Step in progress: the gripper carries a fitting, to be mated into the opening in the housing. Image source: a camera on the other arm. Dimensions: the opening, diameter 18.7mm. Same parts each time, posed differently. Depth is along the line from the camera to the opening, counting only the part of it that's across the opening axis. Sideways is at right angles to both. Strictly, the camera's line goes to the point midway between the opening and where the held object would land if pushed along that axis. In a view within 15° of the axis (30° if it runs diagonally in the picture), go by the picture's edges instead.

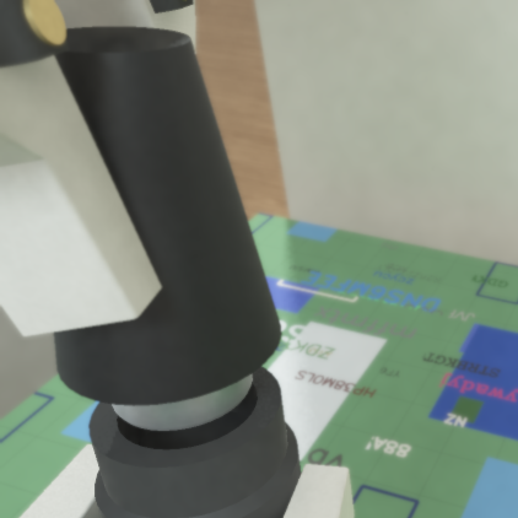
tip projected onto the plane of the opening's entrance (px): [188, 405]

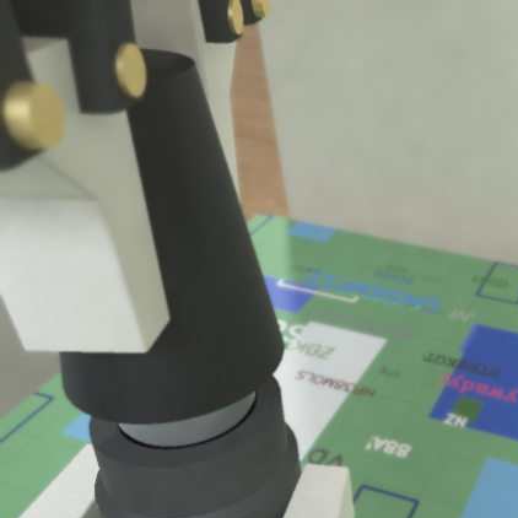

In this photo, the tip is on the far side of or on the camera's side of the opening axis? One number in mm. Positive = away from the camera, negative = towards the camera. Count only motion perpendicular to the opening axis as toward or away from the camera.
0
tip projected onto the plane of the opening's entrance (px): [189, 406]

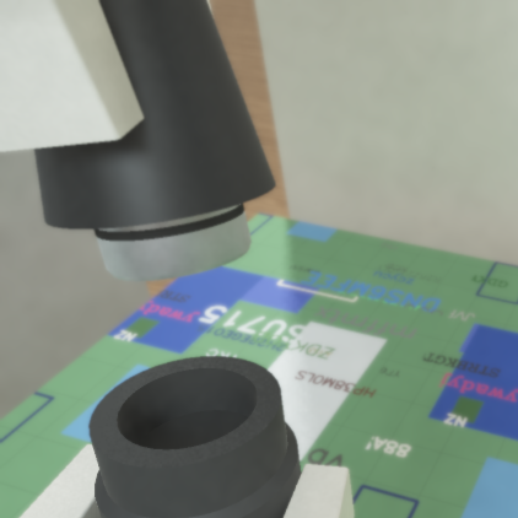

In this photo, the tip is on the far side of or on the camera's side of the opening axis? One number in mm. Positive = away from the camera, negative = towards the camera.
5
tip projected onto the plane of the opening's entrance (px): [206, 383]

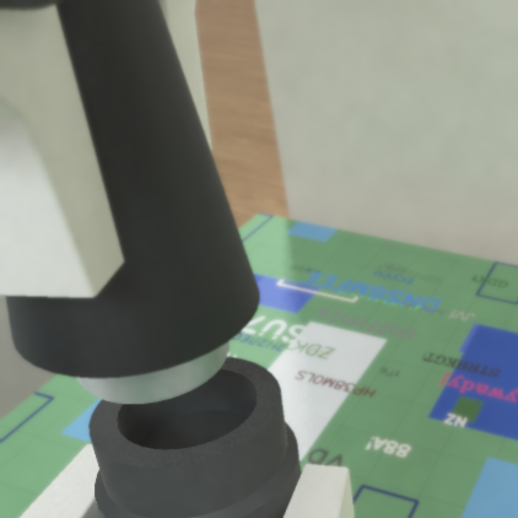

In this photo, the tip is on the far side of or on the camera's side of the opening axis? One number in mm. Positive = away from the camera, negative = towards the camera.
-3
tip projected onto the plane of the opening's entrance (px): [171, 422]

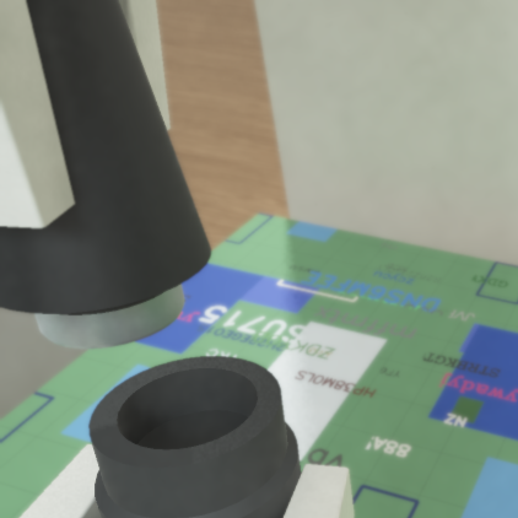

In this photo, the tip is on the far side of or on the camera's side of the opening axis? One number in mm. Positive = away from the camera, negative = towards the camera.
9
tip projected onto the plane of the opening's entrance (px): [132, 381]

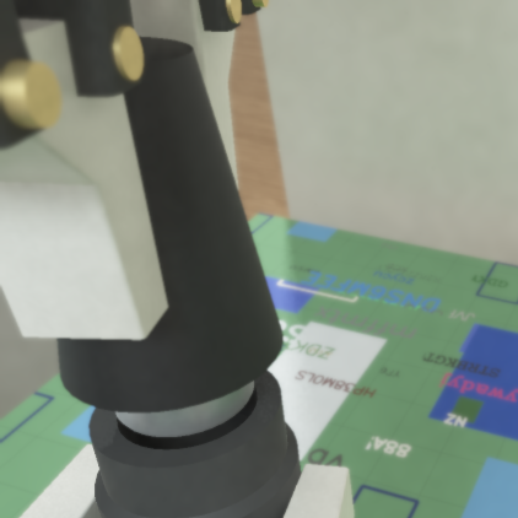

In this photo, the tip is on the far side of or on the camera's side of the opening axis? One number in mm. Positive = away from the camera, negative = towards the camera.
0
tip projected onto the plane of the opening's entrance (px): [189, 405]

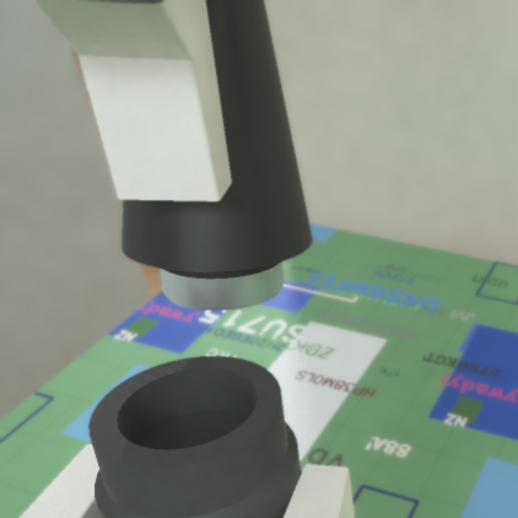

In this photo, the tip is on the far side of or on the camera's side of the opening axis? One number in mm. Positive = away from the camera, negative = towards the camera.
18
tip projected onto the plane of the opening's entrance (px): [232, 332]
